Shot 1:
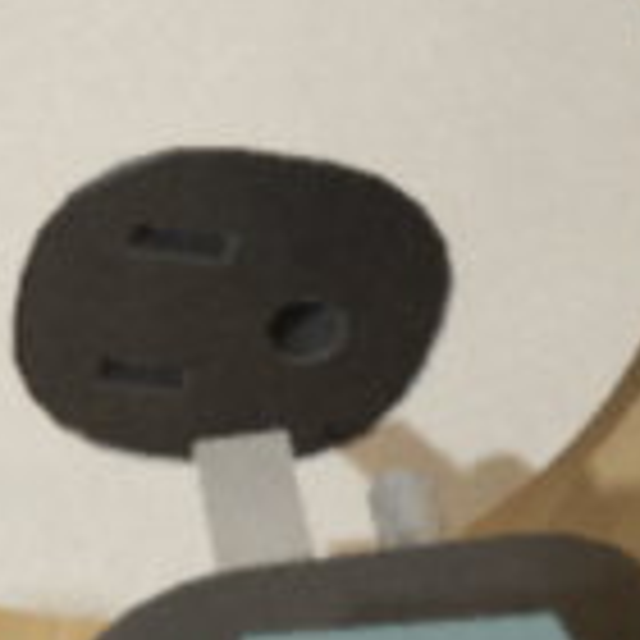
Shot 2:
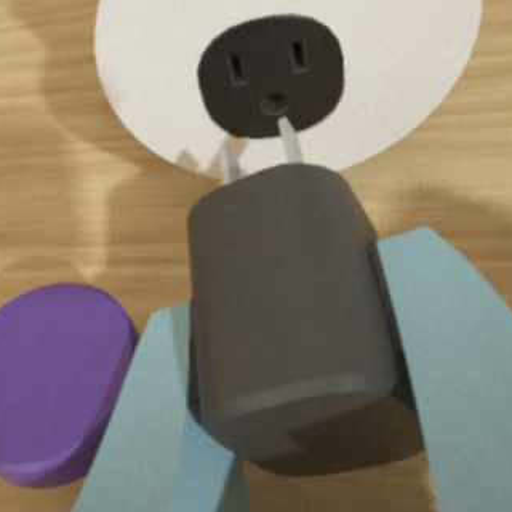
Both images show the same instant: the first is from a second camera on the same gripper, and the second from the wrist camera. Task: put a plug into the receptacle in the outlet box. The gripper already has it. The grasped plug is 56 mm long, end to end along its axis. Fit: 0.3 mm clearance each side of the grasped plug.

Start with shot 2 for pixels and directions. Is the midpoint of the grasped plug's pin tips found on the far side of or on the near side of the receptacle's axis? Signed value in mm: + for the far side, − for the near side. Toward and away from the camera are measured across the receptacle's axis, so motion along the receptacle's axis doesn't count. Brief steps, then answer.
Shot 2: tip at (268, 155), receptacle at (271, 83)
Shot 1: tip at (315, 498), receptacle at (228, 322)
Let g be the gap along the axis, d the offset away from shot 2's camera, and s the offset to the right in shot 2
s ≈ -2.8 mm
In shot 2 it looks 13.9 mm out along the axis: 0.62 g + 0.78 d + 0.01 s = 13.9
In shot 1 it looks 4.6 mm across the axis (right is positive): 0.94 d + 0.35 s = 4.6
Solving: g = 15.0 mm, d = 5.9 mm
Final answer: 5.9

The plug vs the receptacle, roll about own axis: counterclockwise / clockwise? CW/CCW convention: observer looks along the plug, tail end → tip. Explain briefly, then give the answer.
Across its tip, its midline runs from (236, 168) to (301, 141)
Matched to the receptacle, that would run from (233, 162) to (303, 147)
So it's rolled about 16° counterclockwise
Final answer: Counterclockwise

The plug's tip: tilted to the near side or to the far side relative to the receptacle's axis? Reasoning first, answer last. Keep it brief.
If it were straight, the plug would be seen about 45° from end-on
It's seen about 48° from end-on
Its tail end leans 48 - 45 = 3° to the far side, so its tip points to the near side
Final answer: Near side

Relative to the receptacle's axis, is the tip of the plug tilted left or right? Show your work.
Tip at (268, 155)
50 mm back along its center line: (317, 398)
If it were straight, that would be at (303, 392)
The difference has a component of 13.1 px right
At about 6.91 px/mm, that's 13.1 / 6.91 = 1.9 mm
Its tail end leans asin(1.9 / 50) = 2° that way, so its tip points left
Final answer: Left
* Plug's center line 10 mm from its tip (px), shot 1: (340, 600)
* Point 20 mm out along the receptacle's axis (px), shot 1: (249, 510)
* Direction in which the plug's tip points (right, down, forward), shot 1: [-0.04, -0.72, 0.70]
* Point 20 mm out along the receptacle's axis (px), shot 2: (282, 149)
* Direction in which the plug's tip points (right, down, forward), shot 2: [-0.03, -0.77, 0.64]
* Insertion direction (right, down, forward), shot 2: [0.02, -0.74, 0.68]
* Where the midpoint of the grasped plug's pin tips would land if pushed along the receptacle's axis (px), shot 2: (261, 107)
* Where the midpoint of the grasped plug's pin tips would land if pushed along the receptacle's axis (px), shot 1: (294, 362)
